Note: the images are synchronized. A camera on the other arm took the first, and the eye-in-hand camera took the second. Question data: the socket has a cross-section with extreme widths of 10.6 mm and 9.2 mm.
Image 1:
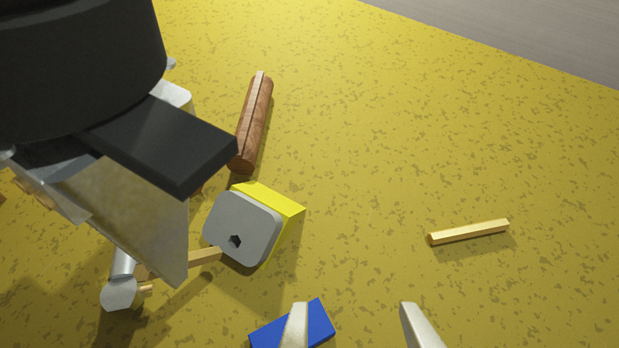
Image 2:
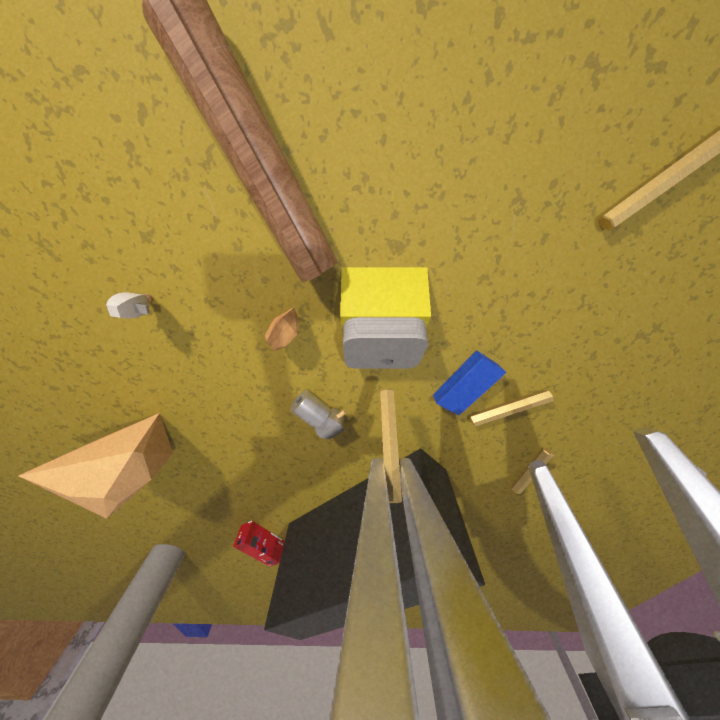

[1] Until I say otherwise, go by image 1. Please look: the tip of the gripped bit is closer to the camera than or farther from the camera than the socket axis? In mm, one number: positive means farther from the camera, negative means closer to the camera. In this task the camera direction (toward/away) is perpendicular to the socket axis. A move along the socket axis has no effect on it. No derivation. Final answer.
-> 3.5

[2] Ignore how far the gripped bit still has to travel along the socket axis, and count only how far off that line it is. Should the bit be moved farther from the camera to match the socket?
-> No

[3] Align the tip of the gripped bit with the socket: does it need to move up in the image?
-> yes

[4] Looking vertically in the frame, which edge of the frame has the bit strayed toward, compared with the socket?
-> The bottom edge

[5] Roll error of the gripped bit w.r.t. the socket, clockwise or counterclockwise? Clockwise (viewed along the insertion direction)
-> counterclockwise

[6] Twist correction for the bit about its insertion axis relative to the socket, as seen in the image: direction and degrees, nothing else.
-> clockwise 7°

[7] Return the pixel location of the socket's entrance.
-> (234, 241)

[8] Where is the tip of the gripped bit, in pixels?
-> (216, 253)

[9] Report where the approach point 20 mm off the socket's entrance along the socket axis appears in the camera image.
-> (218, 245)

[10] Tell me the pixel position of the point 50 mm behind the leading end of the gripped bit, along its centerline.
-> (160, 267)

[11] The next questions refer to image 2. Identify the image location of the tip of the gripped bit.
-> (387, 391)

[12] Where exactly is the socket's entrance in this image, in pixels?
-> (386, 362)

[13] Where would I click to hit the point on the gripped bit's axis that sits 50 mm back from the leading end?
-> (392, 476)

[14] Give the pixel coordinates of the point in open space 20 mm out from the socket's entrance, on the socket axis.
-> (387, 390)

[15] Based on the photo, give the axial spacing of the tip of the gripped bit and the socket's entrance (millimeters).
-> 18.3 mm

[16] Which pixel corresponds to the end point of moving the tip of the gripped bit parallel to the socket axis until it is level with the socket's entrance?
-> (385, 365)

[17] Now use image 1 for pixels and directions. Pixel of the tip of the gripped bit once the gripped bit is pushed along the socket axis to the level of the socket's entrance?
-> (231, 249)
